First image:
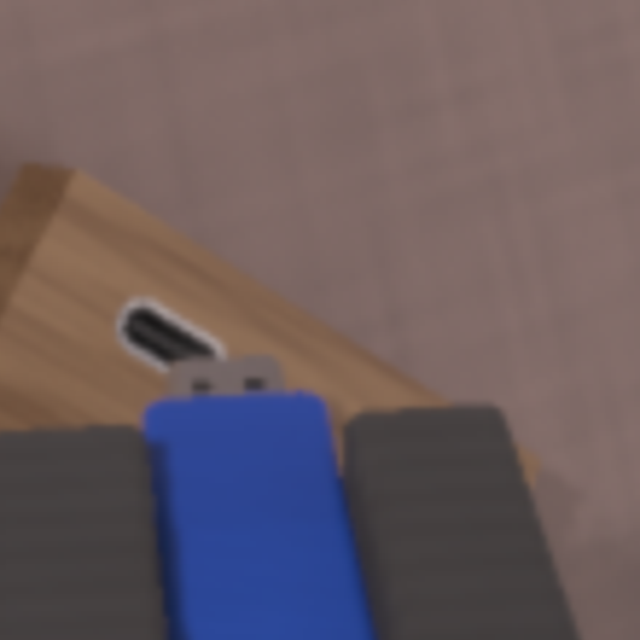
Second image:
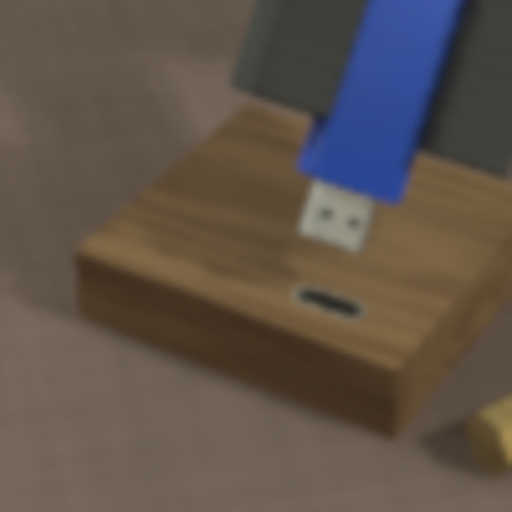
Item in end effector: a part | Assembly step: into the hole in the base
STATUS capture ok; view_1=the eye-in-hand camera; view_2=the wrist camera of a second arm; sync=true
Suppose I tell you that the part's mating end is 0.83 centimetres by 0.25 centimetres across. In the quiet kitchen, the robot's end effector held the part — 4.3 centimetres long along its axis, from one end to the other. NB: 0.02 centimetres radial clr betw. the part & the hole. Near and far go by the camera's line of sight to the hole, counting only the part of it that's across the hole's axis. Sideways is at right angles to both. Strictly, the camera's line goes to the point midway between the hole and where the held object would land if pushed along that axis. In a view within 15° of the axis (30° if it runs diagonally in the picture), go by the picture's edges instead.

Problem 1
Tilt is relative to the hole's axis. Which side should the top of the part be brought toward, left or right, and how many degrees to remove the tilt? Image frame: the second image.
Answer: Left, 18°

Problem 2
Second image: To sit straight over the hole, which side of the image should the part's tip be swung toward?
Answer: Right

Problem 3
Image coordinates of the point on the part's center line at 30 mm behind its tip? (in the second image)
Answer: [405, 8]

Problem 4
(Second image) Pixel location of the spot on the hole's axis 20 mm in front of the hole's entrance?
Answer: [330, 165]

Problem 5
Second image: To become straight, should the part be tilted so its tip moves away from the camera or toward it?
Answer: It should be tilted so its tip moves away from the camera.

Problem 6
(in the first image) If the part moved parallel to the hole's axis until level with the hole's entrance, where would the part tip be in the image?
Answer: [172, 355]

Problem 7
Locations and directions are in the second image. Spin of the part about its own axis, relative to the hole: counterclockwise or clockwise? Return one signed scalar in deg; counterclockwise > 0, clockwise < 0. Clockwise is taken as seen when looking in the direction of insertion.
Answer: +38

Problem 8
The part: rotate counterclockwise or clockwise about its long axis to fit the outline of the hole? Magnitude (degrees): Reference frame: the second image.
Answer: Clockwise, 38°

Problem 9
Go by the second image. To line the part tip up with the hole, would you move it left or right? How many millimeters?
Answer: 0 mm

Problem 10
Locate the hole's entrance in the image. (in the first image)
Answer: [171, 344]

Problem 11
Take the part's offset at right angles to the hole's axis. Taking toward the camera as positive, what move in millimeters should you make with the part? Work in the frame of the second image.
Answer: 1 mm

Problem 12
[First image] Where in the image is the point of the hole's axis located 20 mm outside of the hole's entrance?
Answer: [303, 381]

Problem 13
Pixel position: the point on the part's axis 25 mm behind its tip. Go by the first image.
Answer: [264, 635]

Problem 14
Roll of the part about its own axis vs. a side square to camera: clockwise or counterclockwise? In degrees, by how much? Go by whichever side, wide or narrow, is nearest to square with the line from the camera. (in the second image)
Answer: Can't tell exactly from this view: probably between 7° clockwise and 22° counterclockwise. A closer look or another angle would help.

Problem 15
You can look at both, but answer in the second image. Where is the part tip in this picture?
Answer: [329, 243]

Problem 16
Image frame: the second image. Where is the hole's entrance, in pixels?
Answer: [329, 302]

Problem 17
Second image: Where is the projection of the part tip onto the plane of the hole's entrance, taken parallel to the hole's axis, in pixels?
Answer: [328, 299]

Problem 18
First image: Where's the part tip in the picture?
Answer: [223, 370]

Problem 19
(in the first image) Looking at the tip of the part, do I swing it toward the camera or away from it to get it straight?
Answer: Toward

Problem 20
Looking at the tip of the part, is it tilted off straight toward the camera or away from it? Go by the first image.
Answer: Away
